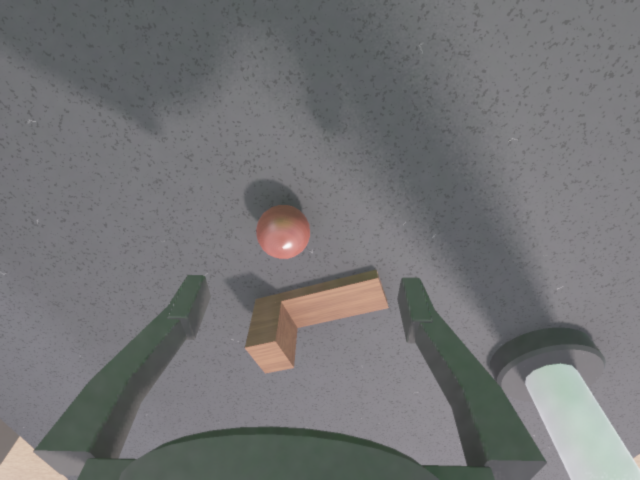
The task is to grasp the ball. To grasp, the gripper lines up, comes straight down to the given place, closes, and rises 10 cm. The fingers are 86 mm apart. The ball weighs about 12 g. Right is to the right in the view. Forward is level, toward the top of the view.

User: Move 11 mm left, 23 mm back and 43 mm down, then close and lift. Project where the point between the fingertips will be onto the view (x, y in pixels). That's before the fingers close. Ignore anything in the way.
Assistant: [290, 262]

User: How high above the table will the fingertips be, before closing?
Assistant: 40 mm

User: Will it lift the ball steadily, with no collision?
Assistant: No.

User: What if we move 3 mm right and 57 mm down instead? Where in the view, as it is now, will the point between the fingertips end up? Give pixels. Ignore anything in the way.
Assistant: [314, 218]

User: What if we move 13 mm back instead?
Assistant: [304, 306]

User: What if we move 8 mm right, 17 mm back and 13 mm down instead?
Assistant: [322, 293]

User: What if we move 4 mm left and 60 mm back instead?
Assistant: [298, 364]

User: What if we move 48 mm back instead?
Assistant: [305, 350]

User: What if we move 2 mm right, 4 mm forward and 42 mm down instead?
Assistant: [311, 226]

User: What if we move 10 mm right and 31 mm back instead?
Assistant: [324, 331]

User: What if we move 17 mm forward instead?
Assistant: [302, 258]
